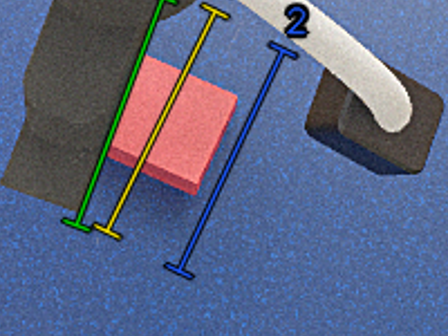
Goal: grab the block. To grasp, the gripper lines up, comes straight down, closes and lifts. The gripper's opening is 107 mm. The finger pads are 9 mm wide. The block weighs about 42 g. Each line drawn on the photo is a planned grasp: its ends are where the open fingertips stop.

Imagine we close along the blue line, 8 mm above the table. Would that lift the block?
No.
